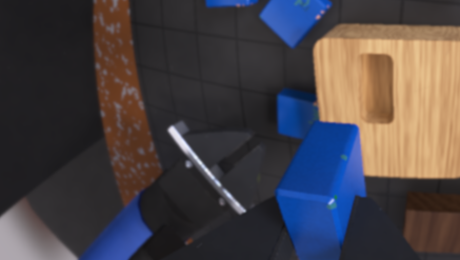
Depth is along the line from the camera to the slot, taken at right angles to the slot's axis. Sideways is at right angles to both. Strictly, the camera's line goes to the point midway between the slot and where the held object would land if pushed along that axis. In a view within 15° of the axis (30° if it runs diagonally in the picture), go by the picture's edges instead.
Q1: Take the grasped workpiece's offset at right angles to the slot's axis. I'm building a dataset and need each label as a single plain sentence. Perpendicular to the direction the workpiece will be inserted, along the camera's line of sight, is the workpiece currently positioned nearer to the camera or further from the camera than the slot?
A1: It is positioned nearer to the camera.
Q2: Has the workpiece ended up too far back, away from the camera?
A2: No
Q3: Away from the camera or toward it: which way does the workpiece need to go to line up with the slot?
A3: away
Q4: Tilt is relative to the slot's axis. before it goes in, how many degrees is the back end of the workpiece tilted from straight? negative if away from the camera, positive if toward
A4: -2°
